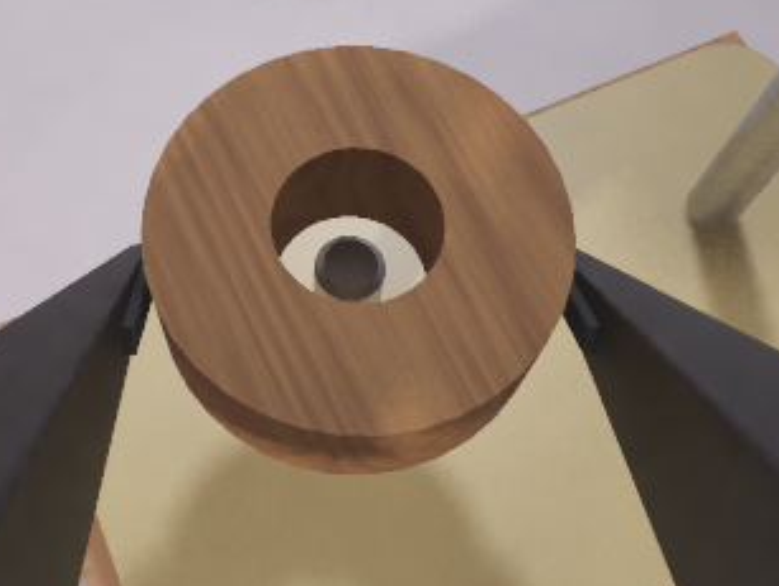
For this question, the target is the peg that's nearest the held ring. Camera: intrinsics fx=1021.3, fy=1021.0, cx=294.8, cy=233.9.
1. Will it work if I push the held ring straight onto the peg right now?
Yes. It's lined up and straight, so push it straight on.

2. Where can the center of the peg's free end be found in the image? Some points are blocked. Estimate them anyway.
[350, 264]

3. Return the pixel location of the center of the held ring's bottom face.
[350, 285]

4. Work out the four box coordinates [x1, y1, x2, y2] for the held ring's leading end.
[160, 123, 539, 475]

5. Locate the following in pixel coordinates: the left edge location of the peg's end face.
[323, 261]

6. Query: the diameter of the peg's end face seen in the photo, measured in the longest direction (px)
55

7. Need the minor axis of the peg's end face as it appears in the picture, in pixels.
50

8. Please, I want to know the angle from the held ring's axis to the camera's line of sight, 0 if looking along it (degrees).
23

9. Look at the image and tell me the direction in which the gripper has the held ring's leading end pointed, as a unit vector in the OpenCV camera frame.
[0.00, 0.44, 0.90]

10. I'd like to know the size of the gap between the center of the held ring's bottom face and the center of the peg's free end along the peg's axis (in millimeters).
1.3

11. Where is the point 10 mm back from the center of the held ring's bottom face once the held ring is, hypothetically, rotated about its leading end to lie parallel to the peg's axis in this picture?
[353, 254]

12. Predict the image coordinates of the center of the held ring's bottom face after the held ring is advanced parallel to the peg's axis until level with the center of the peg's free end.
[349, 289]
